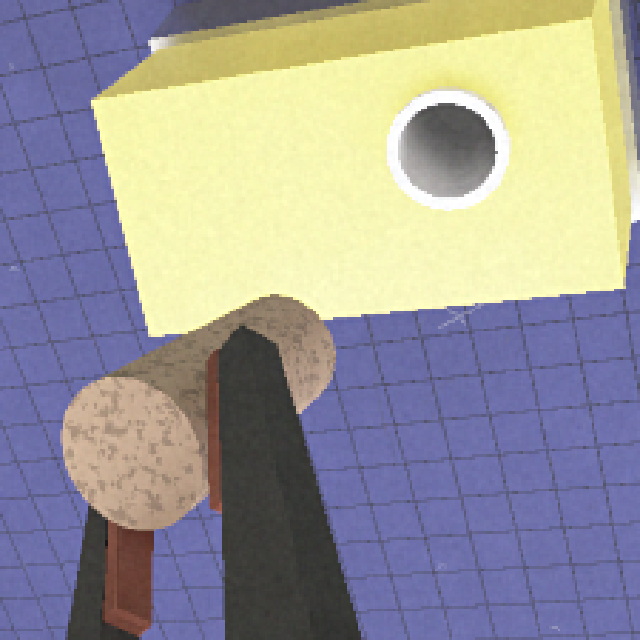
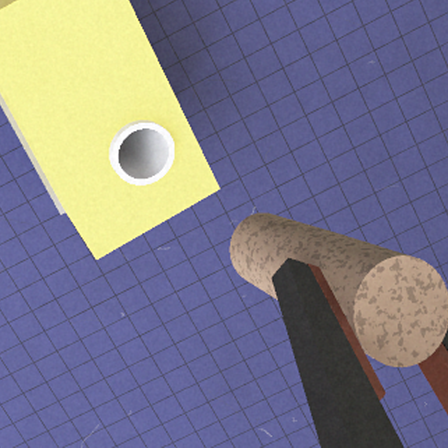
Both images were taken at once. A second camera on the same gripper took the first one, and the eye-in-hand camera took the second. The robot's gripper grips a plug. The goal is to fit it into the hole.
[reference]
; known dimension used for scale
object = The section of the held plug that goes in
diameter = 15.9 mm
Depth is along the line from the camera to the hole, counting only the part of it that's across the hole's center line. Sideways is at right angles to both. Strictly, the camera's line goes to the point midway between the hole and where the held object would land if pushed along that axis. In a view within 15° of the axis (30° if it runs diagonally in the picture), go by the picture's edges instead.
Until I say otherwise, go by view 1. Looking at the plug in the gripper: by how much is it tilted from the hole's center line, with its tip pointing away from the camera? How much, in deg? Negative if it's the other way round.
+0.7
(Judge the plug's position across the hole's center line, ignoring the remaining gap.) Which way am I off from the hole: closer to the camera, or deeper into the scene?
Deeper into the scene.
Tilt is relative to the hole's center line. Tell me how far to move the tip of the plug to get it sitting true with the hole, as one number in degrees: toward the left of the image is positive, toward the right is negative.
12.4°
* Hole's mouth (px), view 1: (446, 151)
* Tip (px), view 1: (281, 351)
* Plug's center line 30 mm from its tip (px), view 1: (165, 430)
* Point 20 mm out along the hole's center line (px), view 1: (428, 189)
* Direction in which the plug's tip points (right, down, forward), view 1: [0.47, -0.30, 0.83]
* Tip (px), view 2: (262, 248)
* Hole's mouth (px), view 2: (143, 154)
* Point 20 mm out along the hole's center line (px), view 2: (169, 178)
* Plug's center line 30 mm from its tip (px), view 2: (367, 295)
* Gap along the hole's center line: 78 mm
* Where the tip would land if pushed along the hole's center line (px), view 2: (128, 129)
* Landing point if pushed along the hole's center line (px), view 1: (390, 163)
